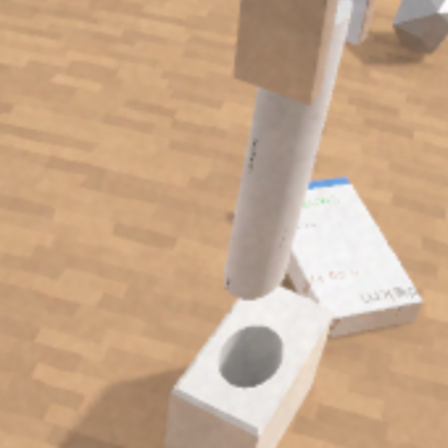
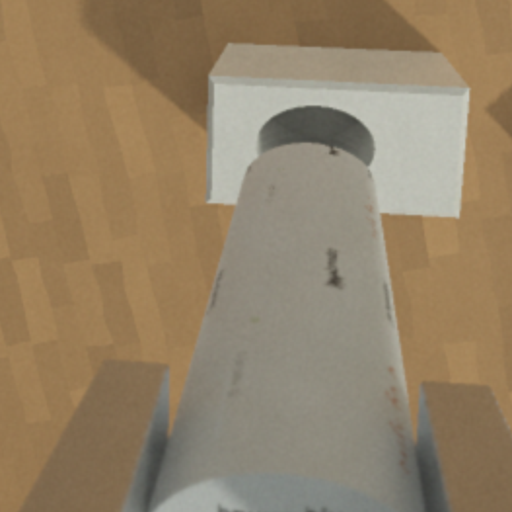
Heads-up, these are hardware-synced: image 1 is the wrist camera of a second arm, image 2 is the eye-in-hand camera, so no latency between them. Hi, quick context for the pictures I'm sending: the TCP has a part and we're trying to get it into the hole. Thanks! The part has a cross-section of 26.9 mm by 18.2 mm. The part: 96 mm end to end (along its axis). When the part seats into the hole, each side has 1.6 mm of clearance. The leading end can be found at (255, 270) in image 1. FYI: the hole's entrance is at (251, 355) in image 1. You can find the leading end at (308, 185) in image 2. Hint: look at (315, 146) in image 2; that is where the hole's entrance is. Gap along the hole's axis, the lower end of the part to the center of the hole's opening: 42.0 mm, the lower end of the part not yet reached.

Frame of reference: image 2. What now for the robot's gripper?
Move the part 1.2 mm to the right and 4.3 mm away from the viewer. Then push it straight in.
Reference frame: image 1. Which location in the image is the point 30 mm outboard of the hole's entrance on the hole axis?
(263, 298)
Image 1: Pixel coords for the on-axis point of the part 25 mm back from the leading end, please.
(268, 213)
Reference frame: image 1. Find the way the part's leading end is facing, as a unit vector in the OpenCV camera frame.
[-0.08, 0.63, 0.77]
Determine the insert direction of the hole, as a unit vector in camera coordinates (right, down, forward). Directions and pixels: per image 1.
[-0.06, 0.65, 0.76]
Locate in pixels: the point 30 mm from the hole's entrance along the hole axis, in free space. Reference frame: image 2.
(314, 186)
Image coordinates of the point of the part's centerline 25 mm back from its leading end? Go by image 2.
(305, 237)
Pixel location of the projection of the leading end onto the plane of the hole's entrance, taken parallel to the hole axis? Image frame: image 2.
(310, 130)
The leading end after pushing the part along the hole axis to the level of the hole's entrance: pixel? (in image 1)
(238, 353)
